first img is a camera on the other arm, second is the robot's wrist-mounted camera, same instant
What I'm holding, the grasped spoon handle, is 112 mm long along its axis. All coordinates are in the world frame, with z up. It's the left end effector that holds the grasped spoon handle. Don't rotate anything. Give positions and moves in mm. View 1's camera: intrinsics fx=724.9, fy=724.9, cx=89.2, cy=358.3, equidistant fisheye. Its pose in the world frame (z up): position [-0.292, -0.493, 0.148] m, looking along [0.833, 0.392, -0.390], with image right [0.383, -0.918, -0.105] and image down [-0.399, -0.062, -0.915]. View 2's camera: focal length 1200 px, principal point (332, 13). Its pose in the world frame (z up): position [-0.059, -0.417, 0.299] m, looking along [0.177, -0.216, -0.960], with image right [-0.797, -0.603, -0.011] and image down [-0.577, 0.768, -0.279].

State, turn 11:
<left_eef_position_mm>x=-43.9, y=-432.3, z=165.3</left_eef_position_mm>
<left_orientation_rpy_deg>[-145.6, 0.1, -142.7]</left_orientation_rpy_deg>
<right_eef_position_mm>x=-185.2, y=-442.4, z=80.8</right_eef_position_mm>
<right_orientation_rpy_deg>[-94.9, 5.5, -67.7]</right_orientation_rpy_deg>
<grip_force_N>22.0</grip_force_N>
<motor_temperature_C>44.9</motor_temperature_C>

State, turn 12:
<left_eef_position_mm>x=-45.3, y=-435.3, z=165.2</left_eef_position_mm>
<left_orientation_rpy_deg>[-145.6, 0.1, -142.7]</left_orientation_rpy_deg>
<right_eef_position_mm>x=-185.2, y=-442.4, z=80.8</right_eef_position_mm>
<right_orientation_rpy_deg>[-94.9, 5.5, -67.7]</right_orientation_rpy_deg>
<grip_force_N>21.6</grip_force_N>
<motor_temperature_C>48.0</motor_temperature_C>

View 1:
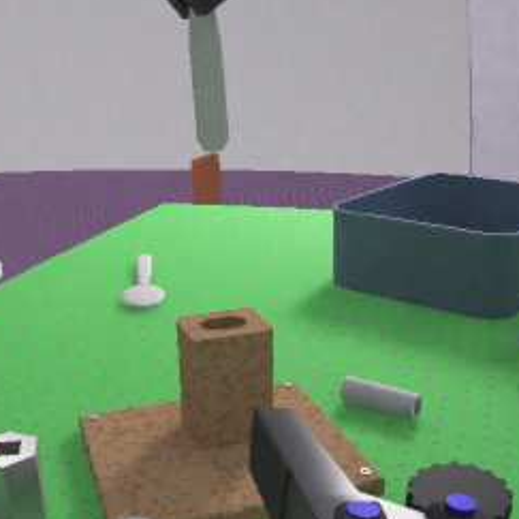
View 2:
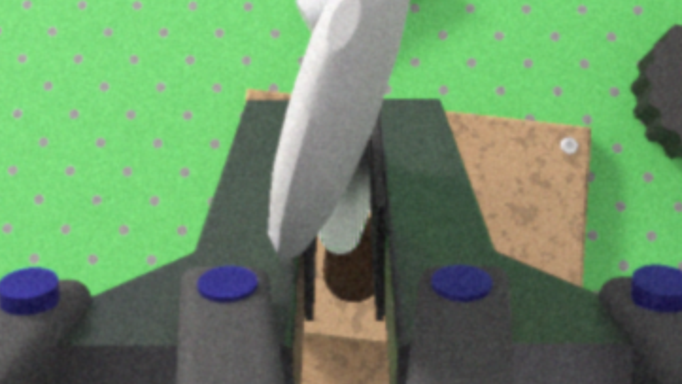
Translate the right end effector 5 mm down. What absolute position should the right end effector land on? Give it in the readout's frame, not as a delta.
x=-185.2, y=-442.4, z=75.8
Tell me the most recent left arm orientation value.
[-145.6, 0.1, -142.7]
